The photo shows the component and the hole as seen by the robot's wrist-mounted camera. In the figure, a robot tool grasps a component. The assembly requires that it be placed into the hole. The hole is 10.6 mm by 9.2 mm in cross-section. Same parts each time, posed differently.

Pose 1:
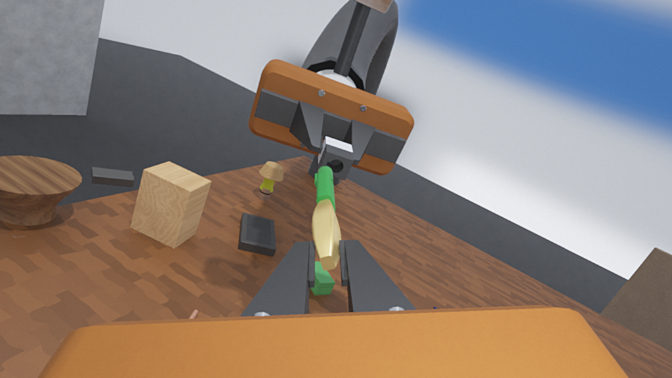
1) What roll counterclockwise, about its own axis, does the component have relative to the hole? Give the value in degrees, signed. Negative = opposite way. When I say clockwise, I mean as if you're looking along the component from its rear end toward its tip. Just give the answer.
36.2
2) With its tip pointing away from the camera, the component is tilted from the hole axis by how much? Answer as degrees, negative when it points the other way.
2.7
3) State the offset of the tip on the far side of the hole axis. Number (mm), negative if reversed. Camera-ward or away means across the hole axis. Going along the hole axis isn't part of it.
-0.5
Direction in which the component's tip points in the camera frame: [-0.04, -0.46, 0.89]

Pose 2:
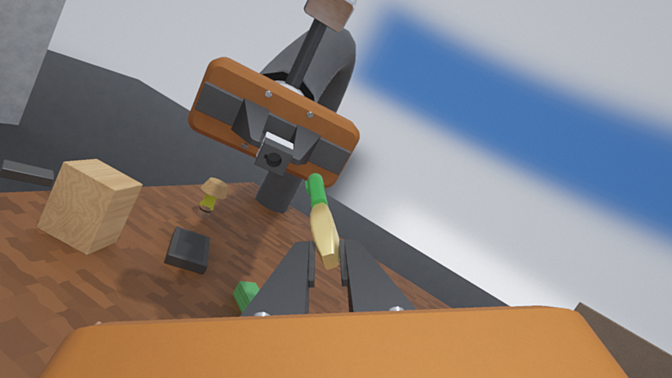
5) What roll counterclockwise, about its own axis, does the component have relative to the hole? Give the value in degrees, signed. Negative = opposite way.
43.5
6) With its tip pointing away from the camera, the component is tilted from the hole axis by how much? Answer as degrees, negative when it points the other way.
0.0
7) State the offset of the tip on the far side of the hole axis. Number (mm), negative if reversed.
12.0
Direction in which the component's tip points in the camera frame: [-0.12, -0.40, 0.91]

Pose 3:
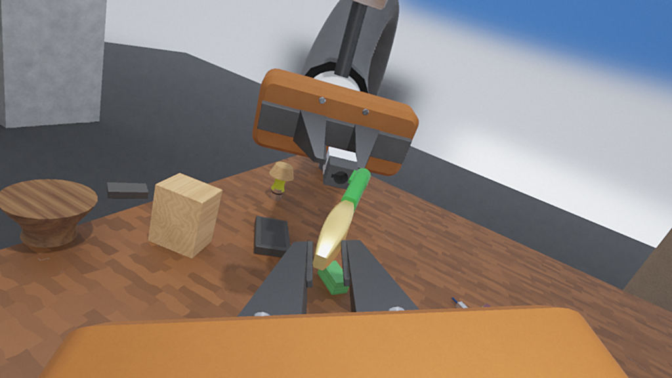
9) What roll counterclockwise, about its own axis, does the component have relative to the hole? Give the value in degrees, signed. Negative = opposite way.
2.3
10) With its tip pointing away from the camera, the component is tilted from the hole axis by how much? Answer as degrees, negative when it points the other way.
7.9
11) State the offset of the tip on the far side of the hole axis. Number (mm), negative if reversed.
-4.2
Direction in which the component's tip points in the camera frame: [0.27, -0.44, 0.86]

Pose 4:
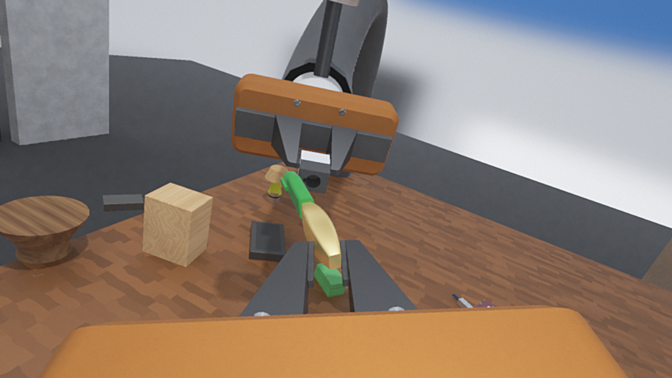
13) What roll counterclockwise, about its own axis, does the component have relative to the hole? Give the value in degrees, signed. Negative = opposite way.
13.1
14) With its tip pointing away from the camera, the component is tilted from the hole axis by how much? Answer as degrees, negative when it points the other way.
8.2
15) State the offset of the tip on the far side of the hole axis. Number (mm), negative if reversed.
-3.3
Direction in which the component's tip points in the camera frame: [-0.32, -0.41, 0.85]

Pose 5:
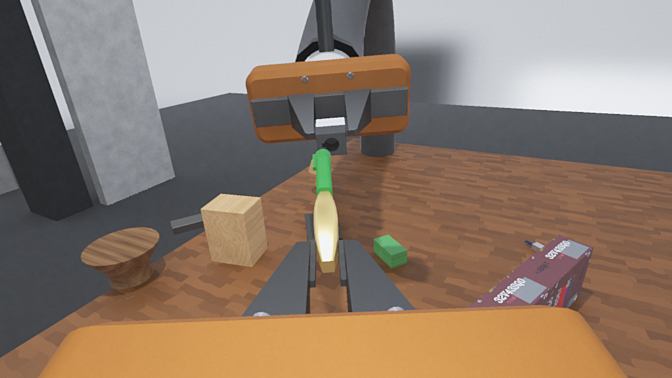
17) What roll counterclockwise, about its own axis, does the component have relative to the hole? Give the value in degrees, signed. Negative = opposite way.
-1.9
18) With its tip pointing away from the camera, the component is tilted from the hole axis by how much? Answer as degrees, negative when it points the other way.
-4.3
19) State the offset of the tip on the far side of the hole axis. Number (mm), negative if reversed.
0.4
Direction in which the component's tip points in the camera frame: [-0.05, -0.59, 0.80]

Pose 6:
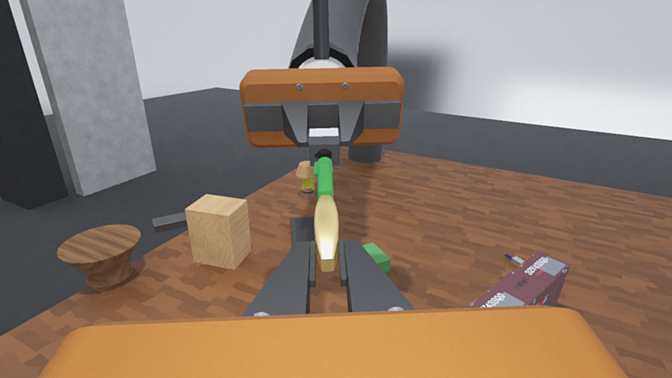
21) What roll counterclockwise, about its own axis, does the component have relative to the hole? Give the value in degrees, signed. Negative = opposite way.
0.0
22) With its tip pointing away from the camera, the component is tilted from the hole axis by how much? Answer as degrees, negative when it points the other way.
0.0
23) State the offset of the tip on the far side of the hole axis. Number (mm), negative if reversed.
0.0
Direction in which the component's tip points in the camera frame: [-0.04, -0.53, 0.85]

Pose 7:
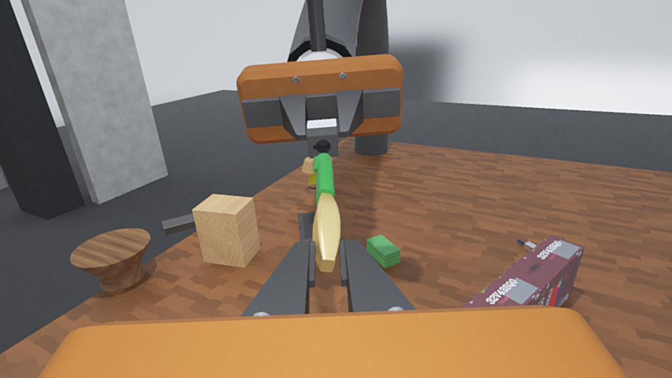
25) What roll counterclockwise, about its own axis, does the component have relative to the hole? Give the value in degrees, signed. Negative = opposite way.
-16.0
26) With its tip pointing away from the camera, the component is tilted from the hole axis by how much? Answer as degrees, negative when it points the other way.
-1.6
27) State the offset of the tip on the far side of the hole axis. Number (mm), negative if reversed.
3.0
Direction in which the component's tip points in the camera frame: [-0.04, -0.56, 0.83]

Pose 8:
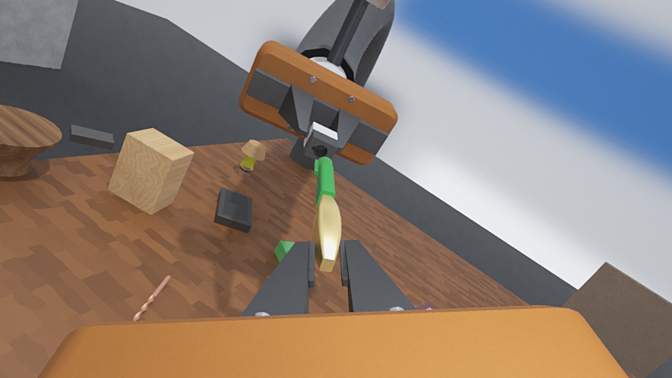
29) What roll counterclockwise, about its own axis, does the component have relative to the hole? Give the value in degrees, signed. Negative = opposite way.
12.1
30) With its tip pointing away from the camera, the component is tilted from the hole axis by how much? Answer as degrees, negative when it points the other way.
0.0
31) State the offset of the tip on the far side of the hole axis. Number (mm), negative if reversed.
-4.6
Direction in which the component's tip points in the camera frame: [-0.04, -0.53, 0.85]
